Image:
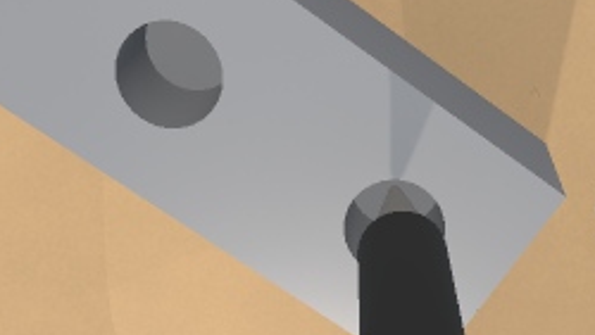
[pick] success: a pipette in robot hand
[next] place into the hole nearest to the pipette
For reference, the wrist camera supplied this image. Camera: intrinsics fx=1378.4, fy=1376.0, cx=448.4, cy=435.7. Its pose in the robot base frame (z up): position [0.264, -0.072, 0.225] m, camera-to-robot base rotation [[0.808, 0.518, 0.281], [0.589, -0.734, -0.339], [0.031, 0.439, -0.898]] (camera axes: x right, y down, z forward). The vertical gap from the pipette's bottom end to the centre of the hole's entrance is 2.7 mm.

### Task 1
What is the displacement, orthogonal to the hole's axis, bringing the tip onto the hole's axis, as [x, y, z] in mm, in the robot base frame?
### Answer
[3.6, -5.3, 0.0]
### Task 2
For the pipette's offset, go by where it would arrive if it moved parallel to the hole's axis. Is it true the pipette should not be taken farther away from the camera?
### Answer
No
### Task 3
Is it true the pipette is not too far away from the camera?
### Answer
Yes
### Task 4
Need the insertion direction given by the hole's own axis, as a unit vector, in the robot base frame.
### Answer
[0.00, 0.00, -1.00]
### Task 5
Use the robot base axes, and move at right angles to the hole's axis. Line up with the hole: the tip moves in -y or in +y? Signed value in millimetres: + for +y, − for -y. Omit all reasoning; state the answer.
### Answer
-5.3
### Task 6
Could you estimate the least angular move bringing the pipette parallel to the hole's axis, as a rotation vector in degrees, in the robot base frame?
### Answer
[0, -3, 0]
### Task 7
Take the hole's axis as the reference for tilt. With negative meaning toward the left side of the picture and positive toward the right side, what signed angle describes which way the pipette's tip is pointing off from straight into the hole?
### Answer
-2°
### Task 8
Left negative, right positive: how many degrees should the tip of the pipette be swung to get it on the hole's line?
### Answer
2°
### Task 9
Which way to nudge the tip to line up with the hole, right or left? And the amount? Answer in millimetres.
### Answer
0.0 mm
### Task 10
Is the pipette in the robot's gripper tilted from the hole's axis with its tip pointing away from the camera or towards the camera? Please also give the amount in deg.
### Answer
1° towards
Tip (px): (395, 191)
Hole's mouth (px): (394, 229)
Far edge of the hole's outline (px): (393, 277)
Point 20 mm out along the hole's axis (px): (393, 275)
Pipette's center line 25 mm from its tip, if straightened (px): (394, 247)
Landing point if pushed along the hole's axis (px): (395, 186)
